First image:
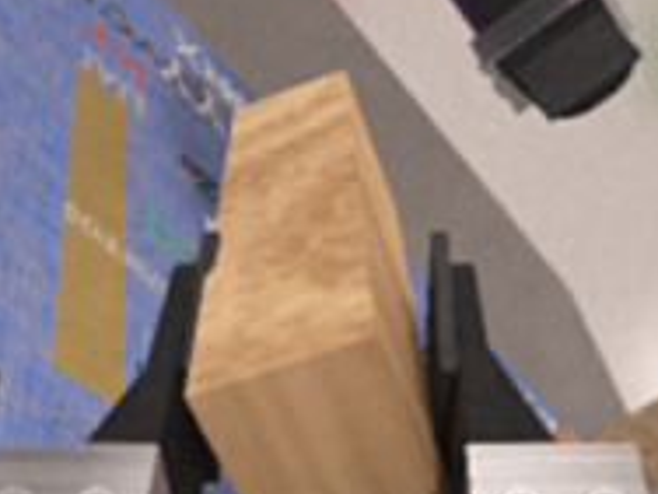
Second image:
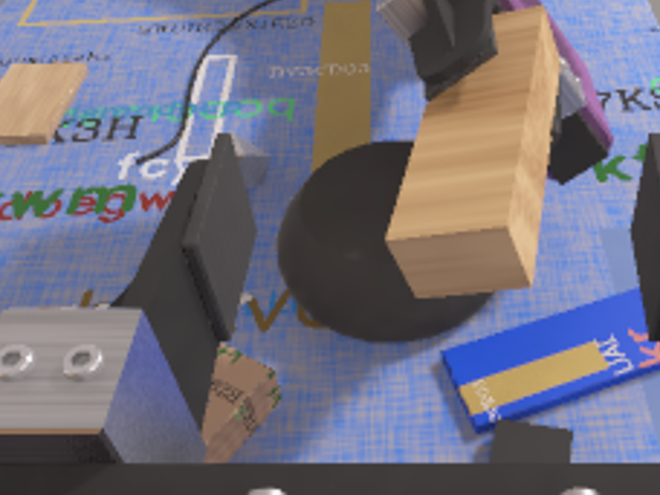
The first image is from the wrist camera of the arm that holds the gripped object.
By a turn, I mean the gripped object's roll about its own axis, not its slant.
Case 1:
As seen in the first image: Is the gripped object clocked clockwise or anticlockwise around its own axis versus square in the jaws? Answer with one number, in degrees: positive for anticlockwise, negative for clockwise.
+19
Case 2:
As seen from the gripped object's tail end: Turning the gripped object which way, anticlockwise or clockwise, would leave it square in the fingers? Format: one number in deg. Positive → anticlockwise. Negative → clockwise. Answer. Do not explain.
-19
